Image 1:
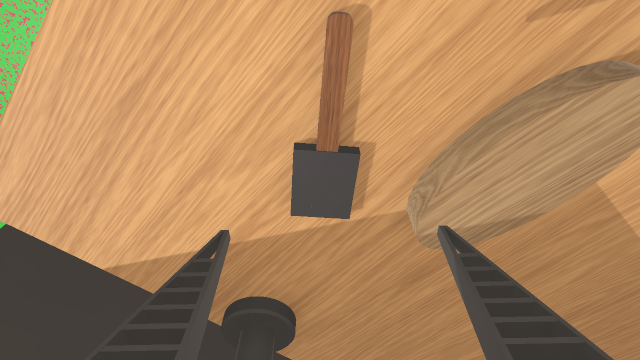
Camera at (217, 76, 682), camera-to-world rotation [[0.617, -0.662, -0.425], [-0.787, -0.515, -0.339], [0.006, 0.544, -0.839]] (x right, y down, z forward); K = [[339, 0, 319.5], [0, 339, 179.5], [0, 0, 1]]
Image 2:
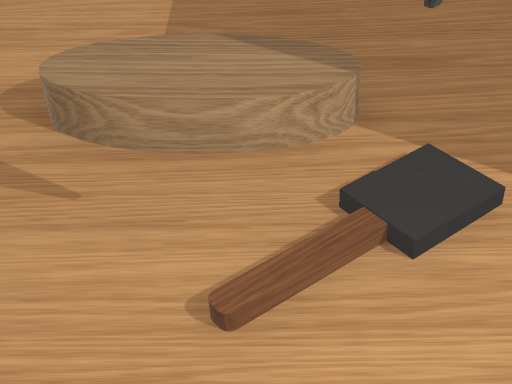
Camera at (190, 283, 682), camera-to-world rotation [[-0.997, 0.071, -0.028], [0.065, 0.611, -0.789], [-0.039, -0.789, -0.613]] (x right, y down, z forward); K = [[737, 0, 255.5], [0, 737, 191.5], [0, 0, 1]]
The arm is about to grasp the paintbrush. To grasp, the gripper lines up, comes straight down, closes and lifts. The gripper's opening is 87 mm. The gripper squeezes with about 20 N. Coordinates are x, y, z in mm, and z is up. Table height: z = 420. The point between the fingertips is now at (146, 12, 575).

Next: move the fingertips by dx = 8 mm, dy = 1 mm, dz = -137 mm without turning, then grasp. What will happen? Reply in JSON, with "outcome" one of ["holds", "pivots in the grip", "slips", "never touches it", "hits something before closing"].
{"outcome": "never touches it"}

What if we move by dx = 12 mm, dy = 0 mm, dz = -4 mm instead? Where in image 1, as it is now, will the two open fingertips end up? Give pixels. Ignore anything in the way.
(246, 210) and (456, 206)

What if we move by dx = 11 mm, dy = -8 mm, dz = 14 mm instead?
(253, 251) and (484, 246)

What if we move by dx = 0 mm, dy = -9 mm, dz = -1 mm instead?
(248, 241) and (450, 237)
